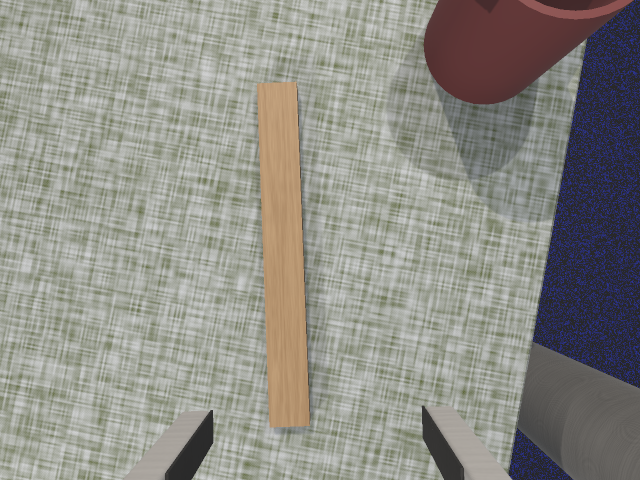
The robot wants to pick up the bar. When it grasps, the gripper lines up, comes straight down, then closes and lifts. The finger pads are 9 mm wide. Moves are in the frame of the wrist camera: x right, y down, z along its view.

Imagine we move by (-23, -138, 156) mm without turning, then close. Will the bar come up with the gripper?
Yes

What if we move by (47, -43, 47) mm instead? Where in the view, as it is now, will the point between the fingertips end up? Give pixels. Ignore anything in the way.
(440, 264)

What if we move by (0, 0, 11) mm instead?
(317, 409)

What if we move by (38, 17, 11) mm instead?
(441, 465)

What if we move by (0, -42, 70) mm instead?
(318, 261)

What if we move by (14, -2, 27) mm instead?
(358, 383)
